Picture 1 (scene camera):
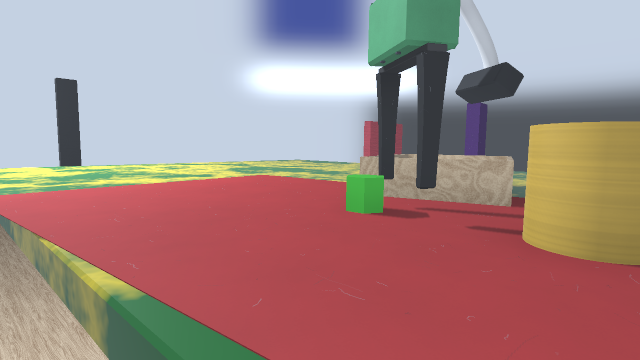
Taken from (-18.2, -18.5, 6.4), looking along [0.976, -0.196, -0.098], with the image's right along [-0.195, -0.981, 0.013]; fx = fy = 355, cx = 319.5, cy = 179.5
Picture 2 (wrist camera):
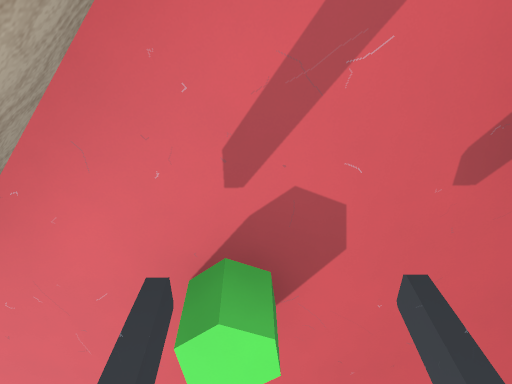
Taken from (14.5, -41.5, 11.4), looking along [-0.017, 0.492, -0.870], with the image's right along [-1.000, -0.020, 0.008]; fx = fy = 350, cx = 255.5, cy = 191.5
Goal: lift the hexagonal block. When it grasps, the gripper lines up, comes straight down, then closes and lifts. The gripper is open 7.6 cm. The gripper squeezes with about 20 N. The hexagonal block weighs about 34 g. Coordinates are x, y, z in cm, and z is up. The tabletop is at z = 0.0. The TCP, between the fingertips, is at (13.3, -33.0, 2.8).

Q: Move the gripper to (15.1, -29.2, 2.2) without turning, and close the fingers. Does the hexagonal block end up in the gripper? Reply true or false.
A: true

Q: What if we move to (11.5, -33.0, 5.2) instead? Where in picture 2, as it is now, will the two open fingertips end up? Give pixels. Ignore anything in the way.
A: (220, 352) and (495, 349)

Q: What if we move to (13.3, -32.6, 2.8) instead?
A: (172, 298) and (397, 296)

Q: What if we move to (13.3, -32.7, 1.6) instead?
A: (179, 270) and (385, 267)
